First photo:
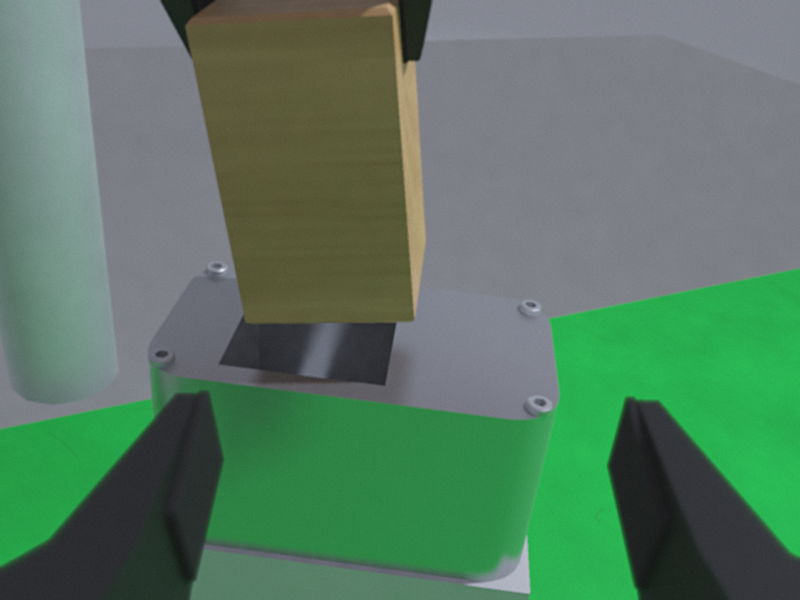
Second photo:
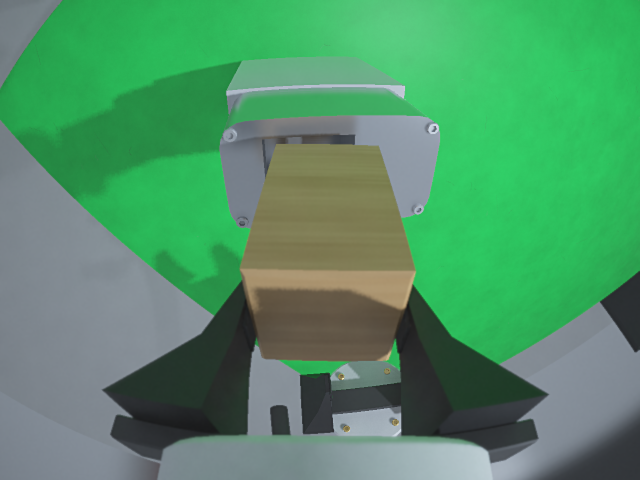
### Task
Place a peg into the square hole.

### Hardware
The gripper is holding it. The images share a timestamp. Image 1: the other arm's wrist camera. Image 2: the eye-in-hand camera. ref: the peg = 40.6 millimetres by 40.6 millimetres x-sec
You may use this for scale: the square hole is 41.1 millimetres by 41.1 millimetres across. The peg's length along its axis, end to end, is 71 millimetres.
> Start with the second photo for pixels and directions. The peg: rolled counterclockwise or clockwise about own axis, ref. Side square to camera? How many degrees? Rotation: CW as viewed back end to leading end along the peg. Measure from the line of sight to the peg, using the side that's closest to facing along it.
clockwise, 1°
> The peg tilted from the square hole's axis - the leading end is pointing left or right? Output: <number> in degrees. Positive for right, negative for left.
9
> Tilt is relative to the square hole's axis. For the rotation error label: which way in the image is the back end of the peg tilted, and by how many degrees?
Left, 9°
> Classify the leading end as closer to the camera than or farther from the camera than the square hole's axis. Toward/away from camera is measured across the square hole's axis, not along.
closer
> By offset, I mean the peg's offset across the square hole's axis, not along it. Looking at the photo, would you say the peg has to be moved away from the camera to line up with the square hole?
Yes
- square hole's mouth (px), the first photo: (316, 329)
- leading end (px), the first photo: (342, 282)
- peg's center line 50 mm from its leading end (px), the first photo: (318, 91)
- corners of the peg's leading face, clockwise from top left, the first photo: (285, 249), (421, 246), (410, 322), (252, 323)
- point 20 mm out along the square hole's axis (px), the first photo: (319, 263)
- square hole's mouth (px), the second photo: (309, 177)
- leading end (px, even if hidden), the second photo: (326, 186)
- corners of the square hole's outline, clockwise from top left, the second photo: (261, 139), (355, 134), (350, 210), (268, 217)
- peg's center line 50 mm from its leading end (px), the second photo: (326, 270)
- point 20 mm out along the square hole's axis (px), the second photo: (315, 200)
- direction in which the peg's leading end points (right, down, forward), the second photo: [0.02, -0.65, 0.76]
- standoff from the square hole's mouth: 13.9 mm
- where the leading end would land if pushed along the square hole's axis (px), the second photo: (322, 171)
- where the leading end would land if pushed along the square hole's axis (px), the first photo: (339, 327)
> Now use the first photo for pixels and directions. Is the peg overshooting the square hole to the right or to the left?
right
